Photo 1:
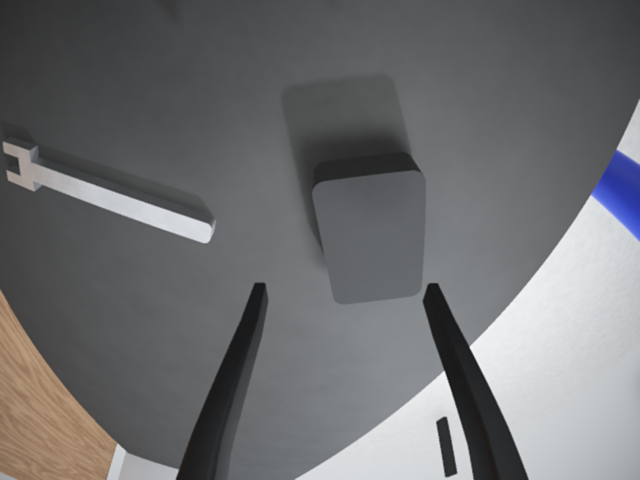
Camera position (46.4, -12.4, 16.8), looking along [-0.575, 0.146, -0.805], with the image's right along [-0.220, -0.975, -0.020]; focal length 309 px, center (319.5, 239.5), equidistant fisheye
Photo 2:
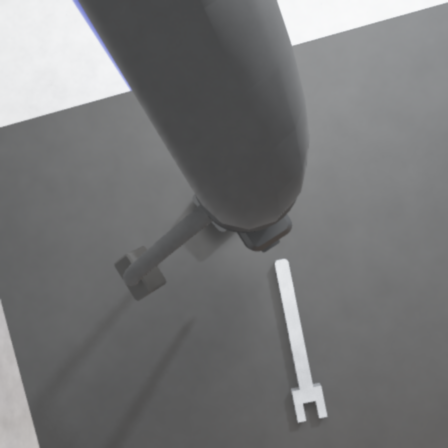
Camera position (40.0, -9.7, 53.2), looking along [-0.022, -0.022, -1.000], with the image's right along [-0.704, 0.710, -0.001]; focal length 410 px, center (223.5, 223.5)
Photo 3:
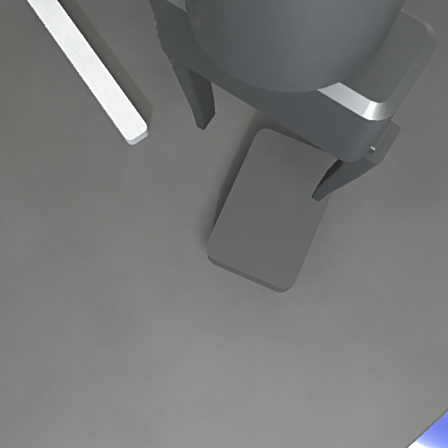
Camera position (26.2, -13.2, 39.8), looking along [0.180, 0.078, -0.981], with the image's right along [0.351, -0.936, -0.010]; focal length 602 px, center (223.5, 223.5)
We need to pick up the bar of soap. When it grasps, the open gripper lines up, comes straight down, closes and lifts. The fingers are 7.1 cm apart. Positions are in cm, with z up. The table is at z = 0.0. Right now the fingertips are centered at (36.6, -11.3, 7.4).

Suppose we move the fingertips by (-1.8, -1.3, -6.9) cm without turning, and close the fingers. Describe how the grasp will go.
It's held firmly, and lifts cleanly.

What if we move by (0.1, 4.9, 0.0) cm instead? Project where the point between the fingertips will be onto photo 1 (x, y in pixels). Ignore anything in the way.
(244, 306)

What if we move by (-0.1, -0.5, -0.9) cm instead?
(357, 279)

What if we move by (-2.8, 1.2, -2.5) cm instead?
(331, 298)

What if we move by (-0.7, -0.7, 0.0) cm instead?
(365, 302)

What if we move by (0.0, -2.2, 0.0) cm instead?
(396, 286)

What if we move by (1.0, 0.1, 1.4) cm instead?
(343, 303)

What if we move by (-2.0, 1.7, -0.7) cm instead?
(319, 315)

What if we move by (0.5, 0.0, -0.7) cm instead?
(345, 275)
